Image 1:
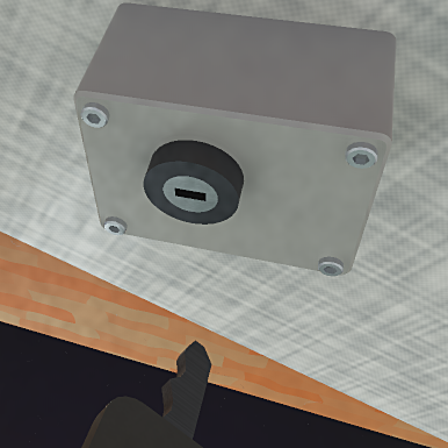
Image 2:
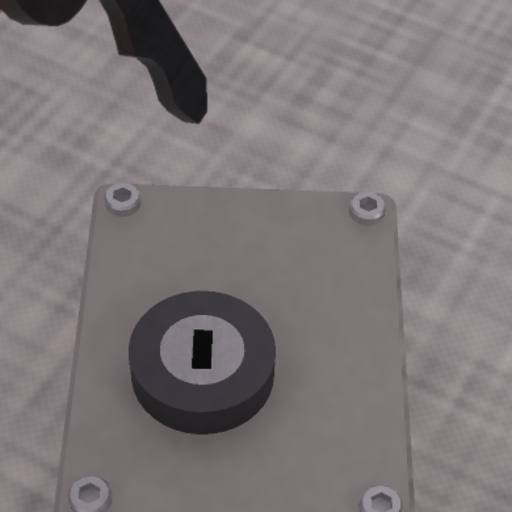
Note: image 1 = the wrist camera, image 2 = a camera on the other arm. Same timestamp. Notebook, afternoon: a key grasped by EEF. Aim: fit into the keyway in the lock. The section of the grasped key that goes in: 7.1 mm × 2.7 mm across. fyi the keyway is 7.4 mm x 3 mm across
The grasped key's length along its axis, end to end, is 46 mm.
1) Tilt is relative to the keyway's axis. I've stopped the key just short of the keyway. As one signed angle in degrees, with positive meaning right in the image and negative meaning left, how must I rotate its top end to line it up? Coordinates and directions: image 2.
27°
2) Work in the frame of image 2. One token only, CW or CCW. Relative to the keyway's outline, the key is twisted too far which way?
CW
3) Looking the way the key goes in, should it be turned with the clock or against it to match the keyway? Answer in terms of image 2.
Against it
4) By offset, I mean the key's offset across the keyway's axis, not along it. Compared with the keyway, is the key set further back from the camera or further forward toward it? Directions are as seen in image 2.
Further back
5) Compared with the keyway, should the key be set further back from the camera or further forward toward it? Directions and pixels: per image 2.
Further forward
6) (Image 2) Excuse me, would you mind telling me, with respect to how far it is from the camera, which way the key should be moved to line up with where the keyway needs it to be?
Nearer the camera
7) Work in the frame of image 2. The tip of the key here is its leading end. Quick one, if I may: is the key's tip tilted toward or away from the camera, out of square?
Toward
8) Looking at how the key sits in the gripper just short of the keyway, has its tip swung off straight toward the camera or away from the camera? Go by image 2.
Its tip has swung 3° toward the camera.
